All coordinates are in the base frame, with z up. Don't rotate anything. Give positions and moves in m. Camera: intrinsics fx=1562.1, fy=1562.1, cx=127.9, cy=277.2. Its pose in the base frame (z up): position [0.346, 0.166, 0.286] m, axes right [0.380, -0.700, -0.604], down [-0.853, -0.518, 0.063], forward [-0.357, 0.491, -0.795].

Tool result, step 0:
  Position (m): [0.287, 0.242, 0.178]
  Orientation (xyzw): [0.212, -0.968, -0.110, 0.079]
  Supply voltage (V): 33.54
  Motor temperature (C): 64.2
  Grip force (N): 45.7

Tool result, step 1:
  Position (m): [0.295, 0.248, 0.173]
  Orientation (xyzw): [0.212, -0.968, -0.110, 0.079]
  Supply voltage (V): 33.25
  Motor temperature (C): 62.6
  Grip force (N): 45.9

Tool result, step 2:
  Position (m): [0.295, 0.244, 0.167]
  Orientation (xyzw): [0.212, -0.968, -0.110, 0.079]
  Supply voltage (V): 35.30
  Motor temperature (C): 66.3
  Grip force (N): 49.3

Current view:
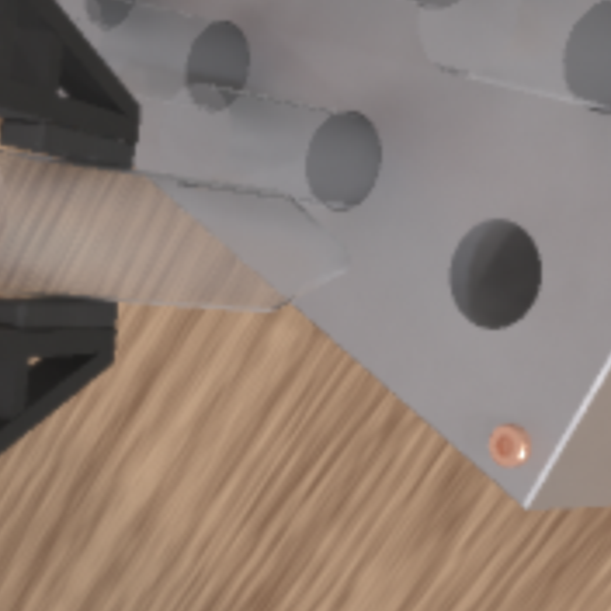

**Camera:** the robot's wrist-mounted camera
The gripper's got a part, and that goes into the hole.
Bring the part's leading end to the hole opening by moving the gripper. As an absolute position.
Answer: [0.295, 0.238, 0.138]
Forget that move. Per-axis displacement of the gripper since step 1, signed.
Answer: [0.000, -0.004, -0.006]
